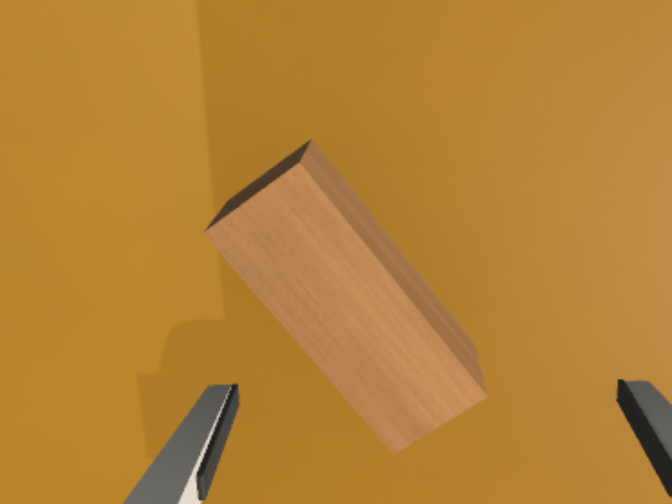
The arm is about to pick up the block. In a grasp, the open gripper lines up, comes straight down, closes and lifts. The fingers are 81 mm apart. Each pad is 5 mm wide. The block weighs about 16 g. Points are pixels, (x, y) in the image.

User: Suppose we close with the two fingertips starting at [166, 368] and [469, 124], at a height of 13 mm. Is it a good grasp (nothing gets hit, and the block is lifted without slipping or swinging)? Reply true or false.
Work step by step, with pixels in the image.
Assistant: Way in: clear.
The fingers overlap it by 5 mm from their tips.
Width at the pads: 23 mm
Once gripped, the pads press on it head-on.
Weight: about 16 g
Center of mass: [352, 294], 14 mm horizontally from the middle of where it's gripped
The pads can hold that.
Answer: true
